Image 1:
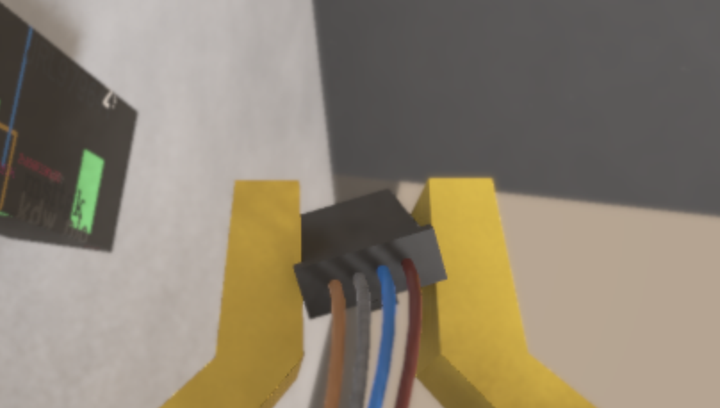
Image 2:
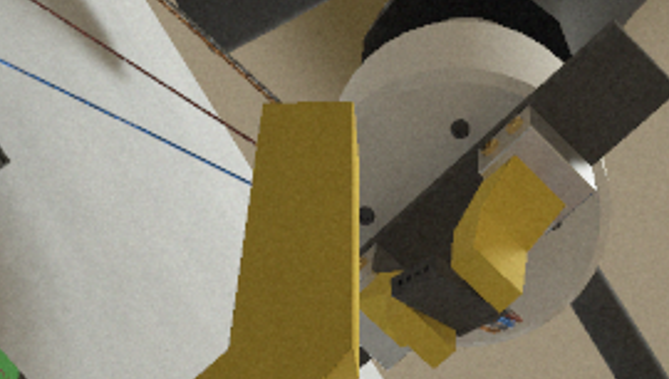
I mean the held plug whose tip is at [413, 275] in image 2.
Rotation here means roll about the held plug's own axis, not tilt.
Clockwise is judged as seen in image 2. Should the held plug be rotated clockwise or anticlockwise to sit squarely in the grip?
Anticlockwise
